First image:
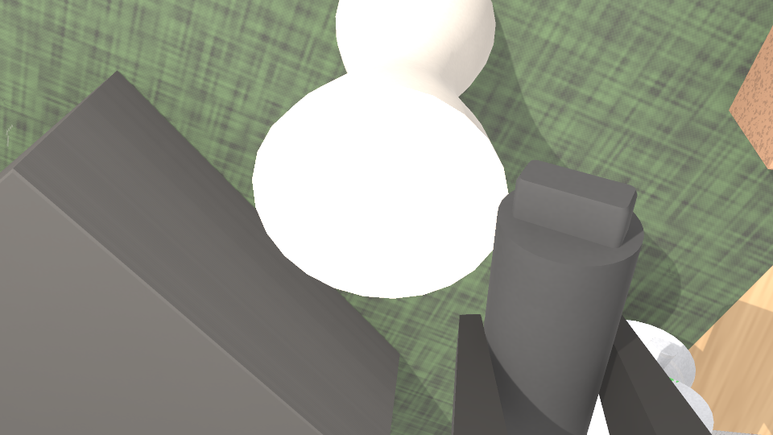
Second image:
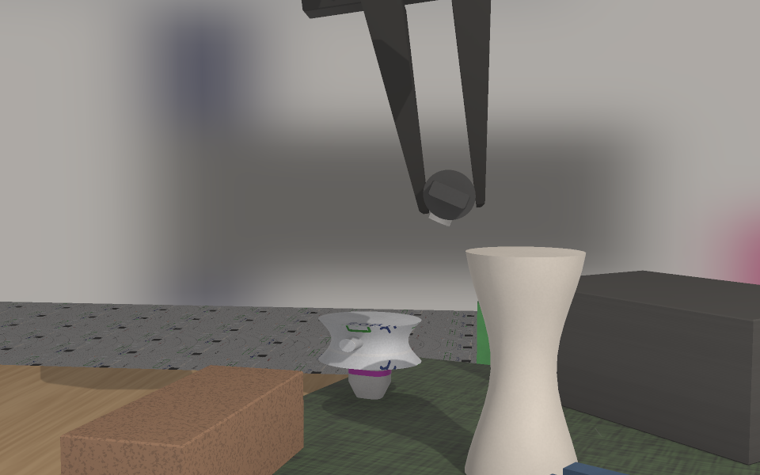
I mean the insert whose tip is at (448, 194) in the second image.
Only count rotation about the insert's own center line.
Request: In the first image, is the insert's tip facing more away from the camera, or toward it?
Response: Toward
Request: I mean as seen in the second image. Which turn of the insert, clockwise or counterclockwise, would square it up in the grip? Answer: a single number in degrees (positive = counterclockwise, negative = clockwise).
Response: 30
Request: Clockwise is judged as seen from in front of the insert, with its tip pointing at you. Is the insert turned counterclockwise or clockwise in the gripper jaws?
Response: Clockwise
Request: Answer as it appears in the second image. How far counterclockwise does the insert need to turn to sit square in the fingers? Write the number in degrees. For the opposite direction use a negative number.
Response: 30
